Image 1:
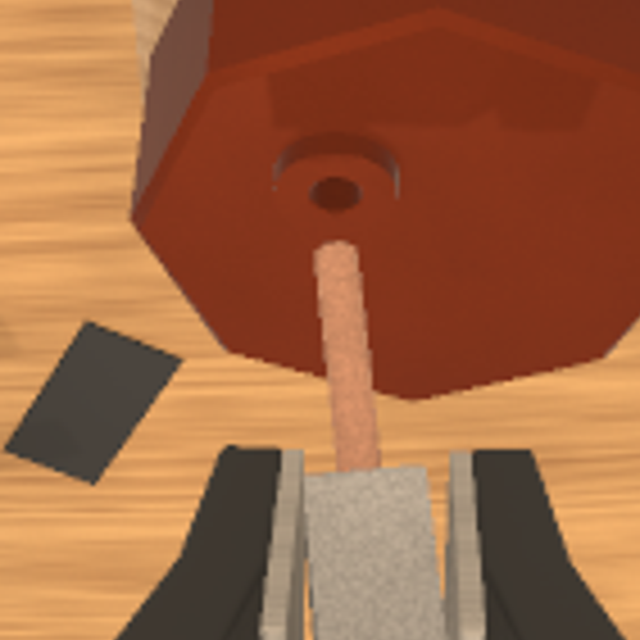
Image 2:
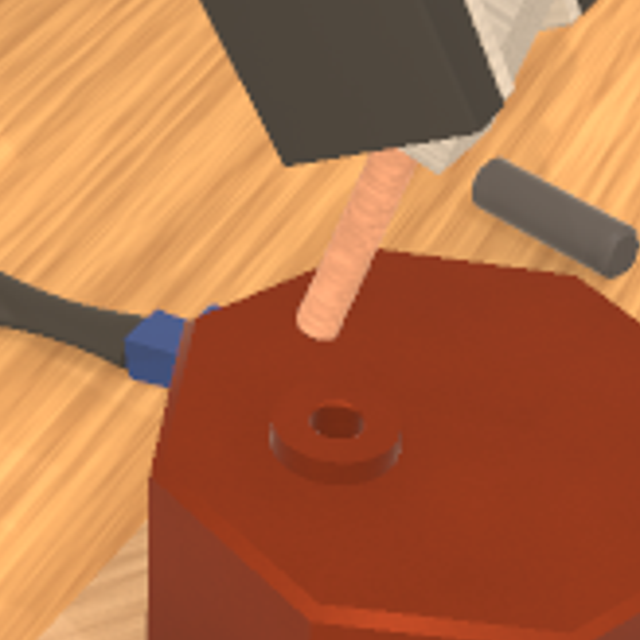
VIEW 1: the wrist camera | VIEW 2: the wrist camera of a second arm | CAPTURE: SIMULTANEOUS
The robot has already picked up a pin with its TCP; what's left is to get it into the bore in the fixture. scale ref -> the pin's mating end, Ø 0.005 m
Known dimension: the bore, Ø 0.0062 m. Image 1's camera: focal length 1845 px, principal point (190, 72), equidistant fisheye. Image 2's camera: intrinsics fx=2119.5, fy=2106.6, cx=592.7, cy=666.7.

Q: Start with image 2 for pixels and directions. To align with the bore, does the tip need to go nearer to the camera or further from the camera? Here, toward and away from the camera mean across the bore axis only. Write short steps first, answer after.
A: Image 2: tip at (315, 328), bore at (337, 419)
Image 1: tip at (335, 249), bore at (335, 196)
Let g be the gap along the axis, d the offset away from image 2's camera, and s the offset to the right in image 2
s ≈ -3.4 mm
In image 2 it looks 10.1 mm out along the axis: 0.77 g + 0.64 d + 0.01 s = 10.1
In image 1 it looks 6.1 mm out along the axis: 0.74 g - 0.28 d + 0.6 s = 6.1
Solving: g = 11.7 mm, d = 1.8 mm
Answer: nearer

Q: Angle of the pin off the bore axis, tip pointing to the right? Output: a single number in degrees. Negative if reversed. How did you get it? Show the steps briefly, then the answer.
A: Tip at (315, 328)
20 mm back along its center line: (378, 190)
If it were straight, that would be at (328, 179)
The difference has a component of 51.7 px to the right
At about 9.44 px/mm, that's 51.7 / 9.44 = 5.5 mm
Its back end leans asin(5.5 / 20) = 16° that way, so its tip points to the left
Answer: -16

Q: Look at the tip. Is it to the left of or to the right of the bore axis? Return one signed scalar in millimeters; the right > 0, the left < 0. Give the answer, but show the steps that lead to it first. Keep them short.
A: Tip at (315, 328), bore at (337, 419)
Gap along the axis ≈ 11.7 mm
Pushed straight in, it lands at (308, 407)
Its miss has a component of 29.4 px to the left
Scale that way ≈ 8.63 px/mm
Offset = 29.4 / 8.63 = 3.4 mm
Answer: -3.4
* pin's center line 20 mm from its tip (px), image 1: (353, 409)
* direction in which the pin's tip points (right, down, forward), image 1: [-0.06, -0.85, 0.53]
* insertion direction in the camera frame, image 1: [0.08, -0.70, 0.71]
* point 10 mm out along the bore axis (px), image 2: (343, 352)
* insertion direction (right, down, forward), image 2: [-0.16, 0.68, 0.71]
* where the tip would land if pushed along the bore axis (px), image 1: (337, 174)

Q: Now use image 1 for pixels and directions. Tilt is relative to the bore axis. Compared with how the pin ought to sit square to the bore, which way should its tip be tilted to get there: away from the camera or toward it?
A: Away from the camera

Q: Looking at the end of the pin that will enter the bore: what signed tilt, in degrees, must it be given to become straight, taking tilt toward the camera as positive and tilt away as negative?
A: -14°
